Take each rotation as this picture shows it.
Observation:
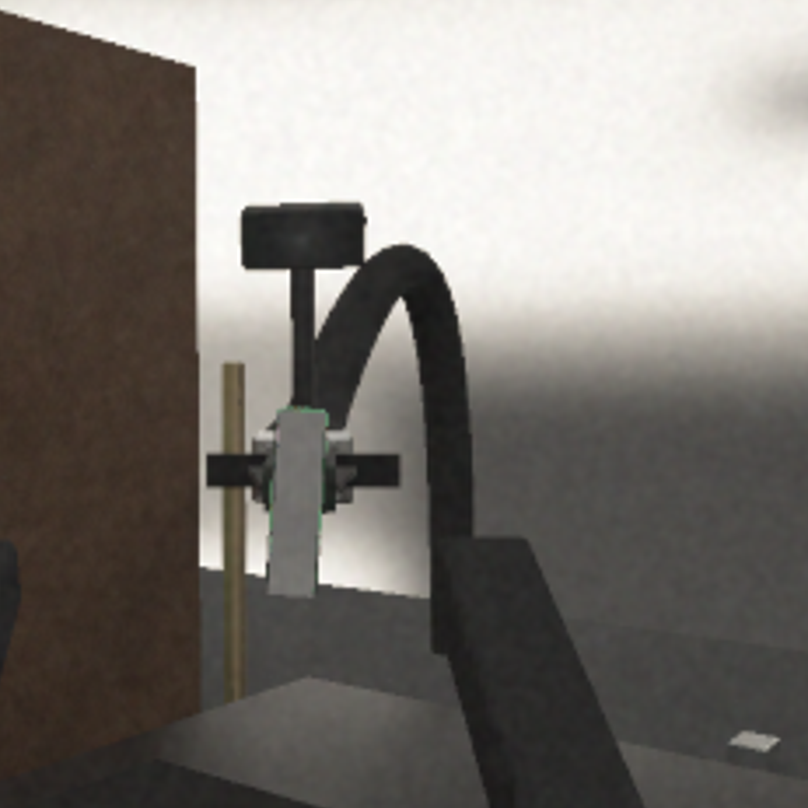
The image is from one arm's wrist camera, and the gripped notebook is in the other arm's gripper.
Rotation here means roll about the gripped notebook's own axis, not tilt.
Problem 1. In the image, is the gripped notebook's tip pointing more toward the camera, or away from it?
Toward

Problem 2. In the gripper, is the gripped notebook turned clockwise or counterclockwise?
Clockwise
